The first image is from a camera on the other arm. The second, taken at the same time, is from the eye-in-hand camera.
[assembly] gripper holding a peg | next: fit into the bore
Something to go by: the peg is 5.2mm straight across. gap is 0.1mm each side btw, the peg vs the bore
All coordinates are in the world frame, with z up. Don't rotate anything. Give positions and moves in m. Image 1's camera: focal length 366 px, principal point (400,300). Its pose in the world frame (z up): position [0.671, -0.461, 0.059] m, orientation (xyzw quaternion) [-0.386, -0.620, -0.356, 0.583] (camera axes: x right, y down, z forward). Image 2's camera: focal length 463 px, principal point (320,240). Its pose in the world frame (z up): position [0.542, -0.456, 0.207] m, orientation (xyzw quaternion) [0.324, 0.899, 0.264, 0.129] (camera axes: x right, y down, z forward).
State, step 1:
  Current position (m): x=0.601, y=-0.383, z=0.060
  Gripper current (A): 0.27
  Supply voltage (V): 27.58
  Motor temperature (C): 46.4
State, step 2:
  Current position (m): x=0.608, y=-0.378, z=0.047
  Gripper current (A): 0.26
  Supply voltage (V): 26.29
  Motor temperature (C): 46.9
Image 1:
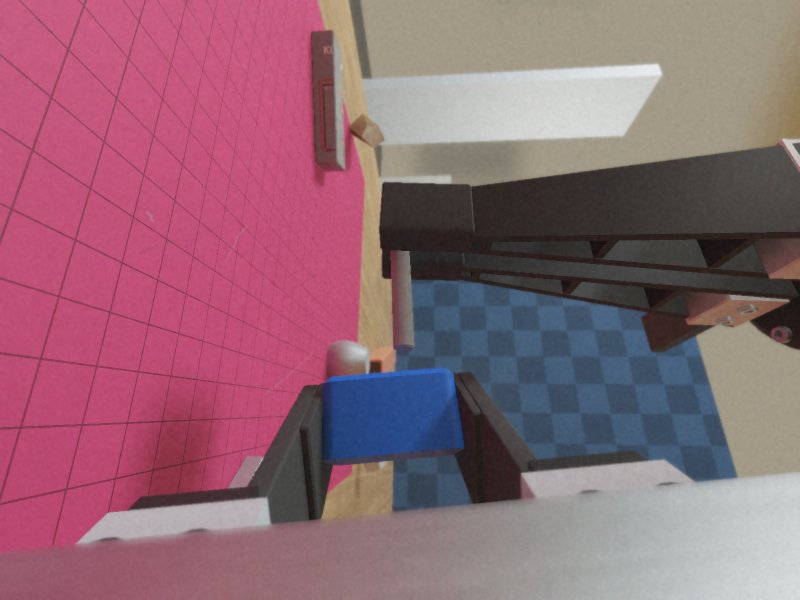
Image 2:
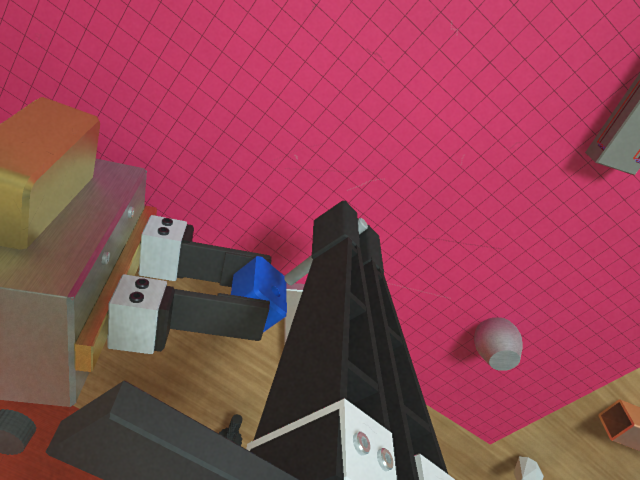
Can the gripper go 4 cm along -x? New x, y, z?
x=0.568, y=-0.378, z=0.047
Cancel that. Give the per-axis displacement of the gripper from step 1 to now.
x=0.007, y=0.005, z=-0.013
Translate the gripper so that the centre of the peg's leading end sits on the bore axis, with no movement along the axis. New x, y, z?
x=0.608, y=-0.377, z=0.046
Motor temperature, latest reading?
46.9 C
